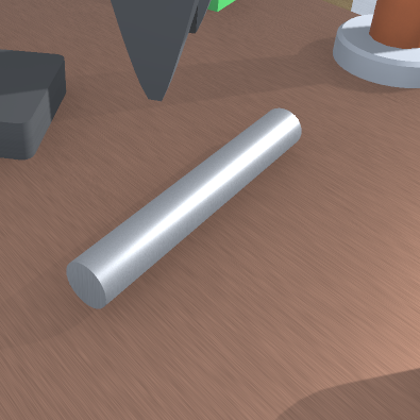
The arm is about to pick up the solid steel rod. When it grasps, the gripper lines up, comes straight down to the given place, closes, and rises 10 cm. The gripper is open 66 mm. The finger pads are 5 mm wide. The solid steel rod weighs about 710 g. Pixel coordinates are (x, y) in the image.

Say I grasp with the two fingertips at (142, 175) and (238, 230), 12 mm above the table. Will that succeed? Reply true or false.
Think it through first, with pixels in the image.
Way in: clear.
The fingers overlap it by 13 mm from their tips.
Width at the pads: 25 mm
Once gripped, the pads press on it head-on.
Weight: about 710 g
Center of mass: (199, 194), 9 mm horizontally from the middle of where it's gripped
The pads can hold that.
Answer: true
